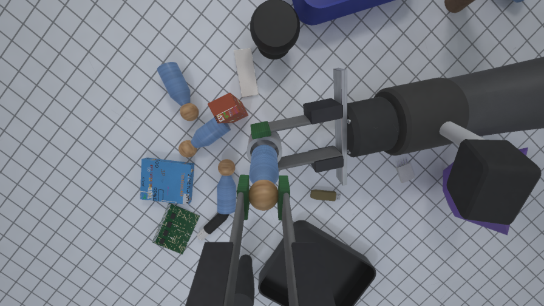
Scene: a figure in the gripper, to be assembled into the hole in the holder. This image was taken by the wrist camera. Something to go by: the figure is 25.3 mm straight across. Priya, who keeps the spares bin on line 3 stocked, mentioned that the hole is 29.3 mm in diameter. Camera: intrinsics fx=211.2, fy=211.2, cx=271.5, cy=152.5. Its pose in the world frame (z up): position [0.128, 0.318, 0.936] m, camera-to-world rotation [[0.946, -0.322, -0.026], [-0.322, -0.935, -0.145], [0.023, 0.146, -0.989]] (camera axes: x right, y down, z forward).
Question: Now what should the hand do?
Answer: It's lined up and straight, so slide it straight in.
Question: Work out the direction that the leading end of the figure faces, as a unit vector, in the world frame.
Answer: [0.11, 0.32, -0.94]
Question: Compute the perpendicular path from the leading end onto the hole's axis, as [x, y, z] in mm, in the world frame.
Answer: [0.0, 0.0, 0.0]
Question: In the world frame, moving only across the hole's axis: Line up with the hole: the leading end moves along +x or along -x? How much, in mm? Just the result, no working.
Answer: 0.0 mm
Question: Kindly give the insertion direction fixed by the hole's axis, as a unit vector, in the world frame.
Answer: [0.11, 0.32, -0.94]
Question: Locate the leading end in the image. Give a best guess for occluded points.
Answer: (264, 155)
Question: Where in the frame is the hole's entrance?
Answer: (264, 152)
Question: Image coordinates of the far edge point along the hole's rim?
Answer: (264, 165)
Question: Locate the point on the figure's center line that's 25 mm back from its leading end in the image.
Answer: (264, 169)
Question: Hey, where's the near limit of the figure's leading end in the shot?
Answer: (264, 145)
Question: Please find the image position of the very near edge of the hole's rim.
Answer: (264, 139)
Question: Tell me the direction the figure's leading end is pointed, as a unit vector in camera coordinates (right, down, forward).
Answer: [-0.02, -0.47, 0.88]
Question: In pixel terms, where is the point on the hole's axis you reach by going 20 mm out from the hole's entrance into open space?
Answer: (264, 162)
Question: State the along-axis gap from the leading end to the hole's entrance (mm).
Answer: 6.7
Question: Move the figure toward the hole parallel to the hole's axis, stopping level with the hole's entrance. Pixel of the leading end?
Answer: (264, 152)
